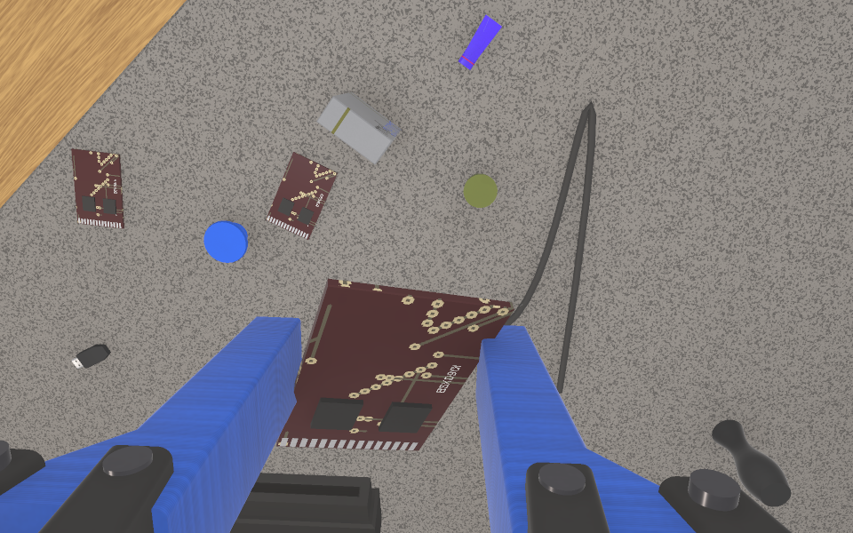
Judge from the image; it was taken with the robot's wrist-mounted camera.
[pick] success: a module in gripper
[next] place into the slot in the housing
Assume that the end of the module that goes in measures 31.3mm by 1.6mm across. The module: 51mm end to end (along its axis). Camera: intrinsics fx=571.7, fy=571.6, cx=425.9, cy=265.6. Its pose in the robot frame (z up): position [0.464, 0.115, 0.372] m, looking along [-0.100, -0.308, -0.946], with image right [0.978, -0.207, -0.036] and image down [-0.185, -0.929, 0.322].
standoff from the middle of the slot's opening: 13.2 mm
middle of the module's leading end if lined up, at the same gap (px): [280, 456]
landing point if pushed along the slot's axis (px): [354, 477]
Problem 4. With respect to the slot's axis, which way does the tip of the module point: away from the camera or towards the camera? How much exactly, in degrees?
away, 9 degrees
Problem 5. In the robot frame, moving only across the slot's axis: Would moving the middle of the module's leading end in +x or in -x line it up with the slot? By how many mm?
-x, 14.4 mm
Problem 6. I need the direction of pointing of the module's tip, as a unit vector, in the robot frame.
[-0.51, -0.77, -0.39]
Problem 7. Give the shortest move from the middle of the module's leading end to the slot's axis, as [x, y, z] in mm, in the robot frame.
[-14.4, 2.2, 3.1]
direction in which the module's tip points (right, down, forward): [-0.32, 0.68, 0.66]
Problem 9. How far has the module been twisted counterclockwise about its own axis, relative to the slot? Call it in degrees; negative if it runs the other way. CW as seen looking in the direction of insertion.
11
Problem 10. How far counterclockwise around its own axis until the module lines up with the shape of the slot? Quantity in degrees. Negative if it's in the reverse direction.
-11
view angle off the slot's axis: 30 degrees
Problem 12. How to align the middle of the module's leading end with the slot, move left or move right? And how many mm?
left, 14.7 mm
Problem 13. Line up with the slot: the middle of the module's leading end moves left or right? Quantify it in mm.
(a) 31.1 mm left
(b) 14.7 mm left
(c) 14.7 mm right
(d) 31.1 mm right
b
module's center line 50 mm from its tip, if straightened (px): [326, 272]
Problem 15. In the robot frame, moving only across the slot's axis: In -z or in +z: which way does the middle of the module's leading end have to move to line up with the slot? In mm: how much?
+z, 3.1 mm
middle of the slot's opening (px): [289, 488]
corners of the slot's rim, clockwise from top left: [221, 480], [359, 486], [358, 495], [217, 489]
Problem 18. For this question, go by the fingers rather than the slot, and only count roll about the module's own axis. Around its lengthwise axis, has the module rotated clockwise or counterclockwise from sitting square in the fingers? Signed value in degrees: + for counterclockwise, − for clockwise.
10
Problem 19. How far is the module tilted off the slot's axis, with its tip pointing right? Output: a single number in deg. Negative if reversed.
-16
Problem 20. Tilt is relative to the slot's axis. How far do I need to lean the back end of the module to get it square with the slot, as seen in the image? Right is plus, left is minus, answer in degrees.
-16°
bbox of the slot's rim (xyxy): [217, 480, 359, 495]
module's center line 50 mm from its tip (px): [424, 297]
